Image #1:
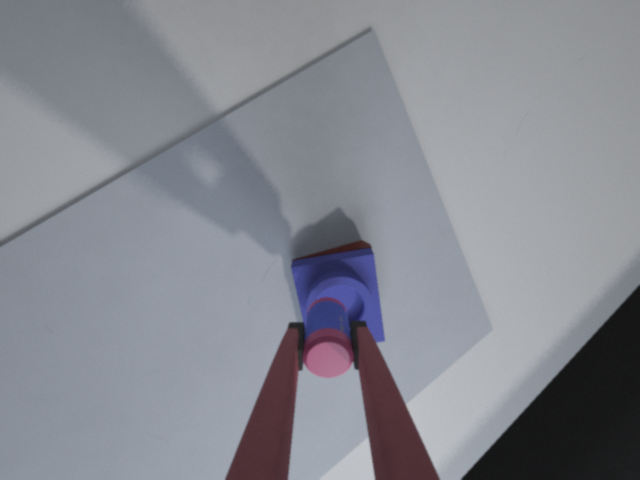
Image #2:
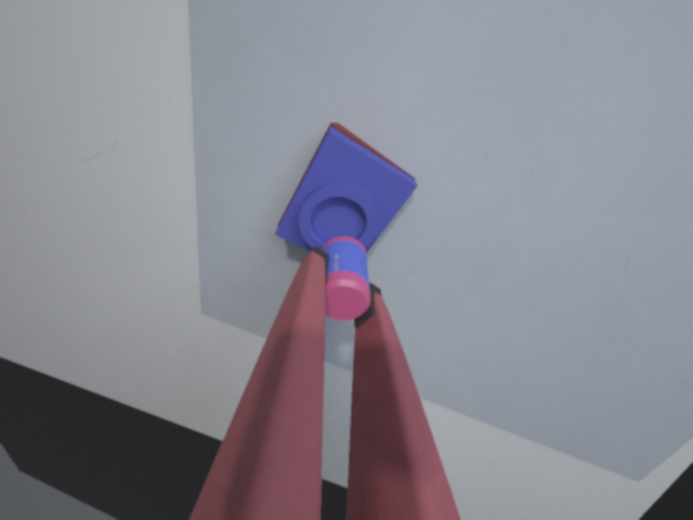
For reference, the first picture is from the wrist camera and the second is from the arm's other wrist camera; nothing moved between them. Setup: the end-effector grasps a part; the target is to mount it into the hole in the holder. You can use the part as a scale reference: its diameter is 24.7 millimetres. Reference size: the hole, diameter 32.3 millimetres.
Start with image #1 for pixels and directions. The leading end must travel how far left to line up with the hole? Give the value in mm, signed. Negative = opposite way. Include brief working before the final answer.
Leading end at [326, 313], hole at [340, 307]
Gap along the axis ≈ 15.5 mm
Pushed straight in, it lands at [326, 300]
Its miss has a component of 12.9 px left
Scale that way ≈ 1.46 px/mm
Offset = 12.9 / 1.46 = 8.8 mm
=> -8.8
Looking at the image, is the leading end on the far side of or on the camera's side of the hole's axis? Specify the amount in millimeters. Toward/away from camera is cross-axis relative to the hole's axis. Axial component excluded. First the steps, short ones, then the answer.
Image #1: leading end at [326, 313], hole at [340, 307]
Image #2: leading end at [343, 253], hole at [338, 224]
Let g be the gap along the axis, d the offset away from image #1's camera, and s the offset to the right in image #1
s ≈ -8.8 mm
In image #1 it looks 2.5 mm out along the axis: 0.53 g + 0.85 d + 0.04 s = 2.5
In image #2 it looks 16.1 mm out along the axis: 0.46 g - 0.75 d - 0.48 s = 16.1
Solving: g = 15.5 mm, d = -6.3 mm
=> 6.3 mm to the camera's side
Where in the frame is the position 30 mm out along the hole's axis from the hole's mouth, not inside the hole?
[343, 335]
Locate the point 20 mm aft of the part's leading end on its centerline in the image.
[327, 333]
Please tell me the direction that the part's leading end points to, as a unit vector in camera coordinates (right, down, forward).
[0.00, -0.28, 0.96]
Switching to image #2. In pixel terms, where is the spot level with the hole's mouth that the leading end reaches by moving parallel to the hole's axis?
[344, 239]
